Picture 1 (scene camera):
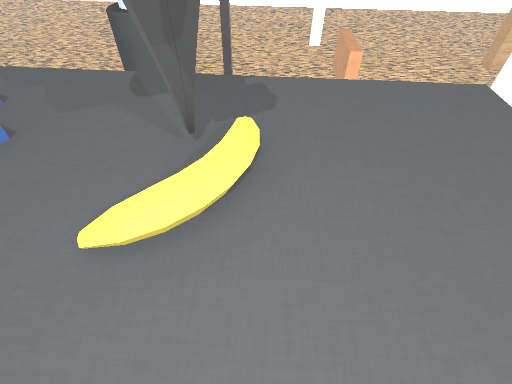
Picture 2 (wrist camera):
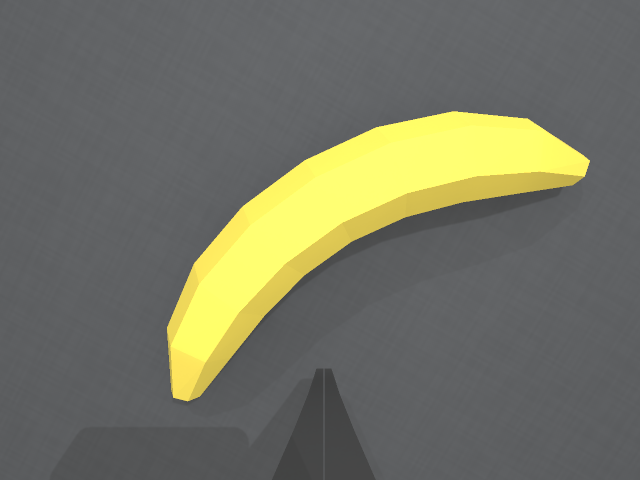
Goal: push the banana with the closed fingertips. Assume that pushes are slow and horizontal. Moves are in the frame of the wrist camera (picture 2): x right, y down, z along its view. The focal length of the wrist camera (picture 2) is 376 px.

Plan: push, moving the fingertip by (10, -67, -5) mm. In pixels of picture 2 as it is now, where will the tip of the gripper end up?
(357, 170)

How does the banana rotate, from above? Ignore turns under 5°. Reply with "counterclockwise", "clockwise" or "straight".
straight
